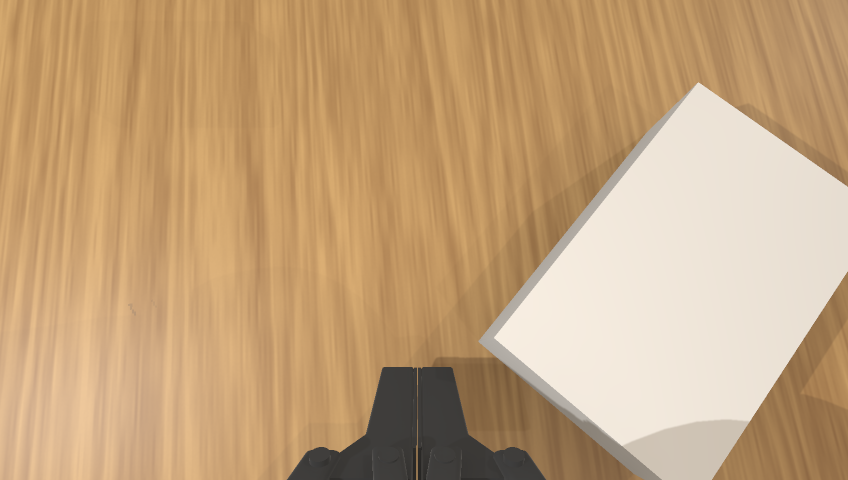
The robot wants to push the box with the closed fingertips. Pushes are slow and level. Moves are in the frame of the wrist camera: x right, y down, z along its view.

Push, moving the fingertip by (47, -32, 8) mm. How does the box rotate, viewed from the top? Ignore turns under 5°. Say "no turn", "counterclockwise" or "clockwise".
clockwise

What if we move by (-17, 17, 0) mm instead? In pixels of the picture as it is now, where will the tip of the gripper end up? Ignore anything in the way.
(360, 452)

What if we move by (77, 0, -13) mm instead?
(696, 409)
